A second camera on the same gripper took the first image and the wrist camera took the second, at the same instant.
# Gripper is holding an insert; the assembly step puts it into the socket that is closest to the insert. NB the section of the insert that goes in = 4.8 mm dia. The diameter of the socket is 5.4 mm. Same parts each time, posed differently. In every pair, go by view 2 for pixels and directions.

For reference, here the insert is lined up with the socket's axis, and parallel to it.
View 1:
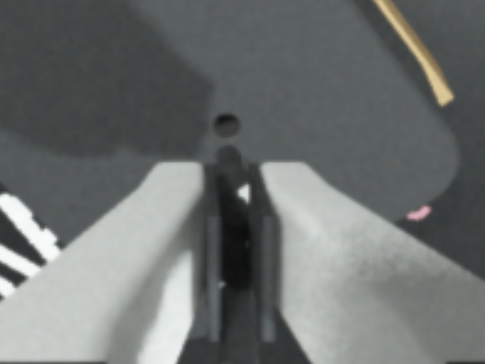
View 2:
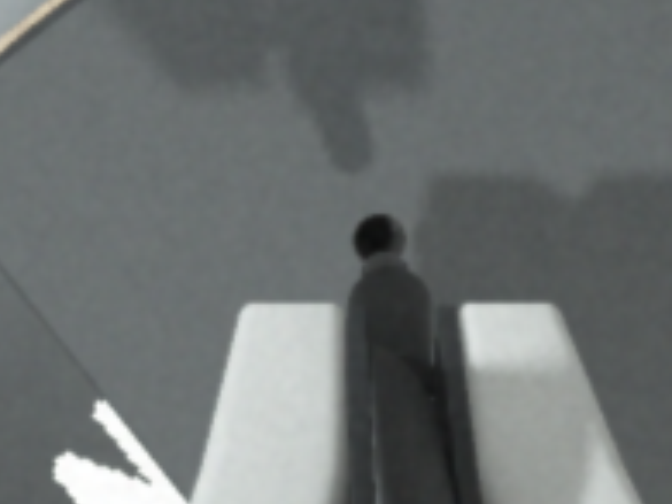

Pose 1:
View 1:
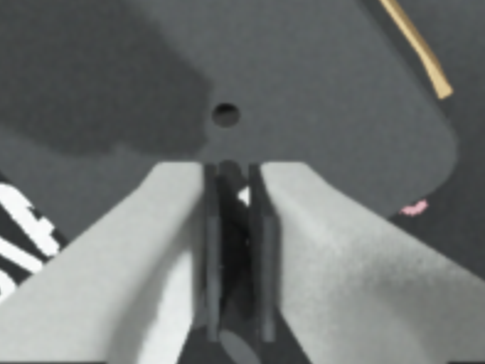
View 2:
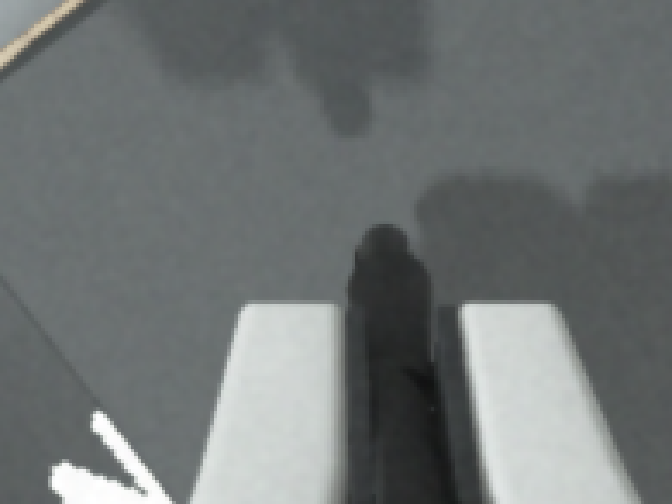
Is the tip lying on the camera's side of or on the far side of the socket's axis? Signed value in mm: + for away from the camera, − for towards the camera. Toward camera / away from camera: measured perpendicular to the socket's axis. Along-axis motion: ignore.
-5

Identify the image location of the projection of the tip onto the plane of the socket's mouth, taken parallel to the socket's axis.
(379, 210)

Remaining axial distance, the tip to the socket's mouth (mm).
12 mm

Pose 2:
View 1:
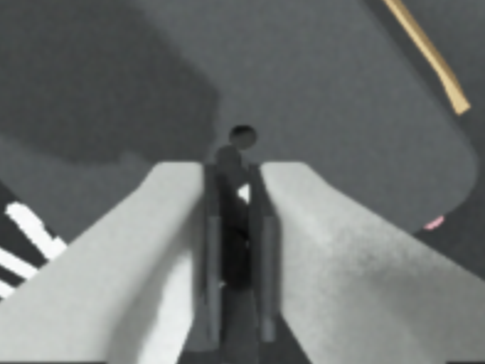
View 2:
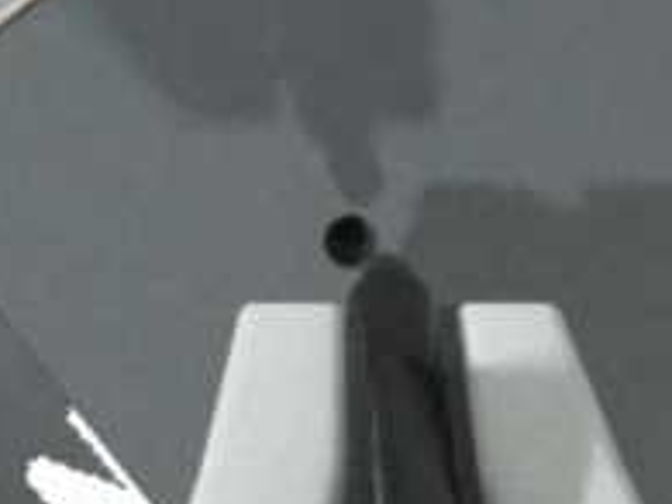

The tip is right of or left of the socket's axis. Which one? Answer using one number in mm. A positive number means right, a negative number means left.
3

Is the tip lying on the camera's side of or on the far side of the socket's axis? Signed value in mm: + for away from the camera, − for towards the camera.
1

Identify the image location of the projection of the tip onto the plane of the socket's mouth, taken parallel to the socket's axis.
(381, 249)

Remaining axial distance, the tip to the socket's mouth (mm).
8 mm
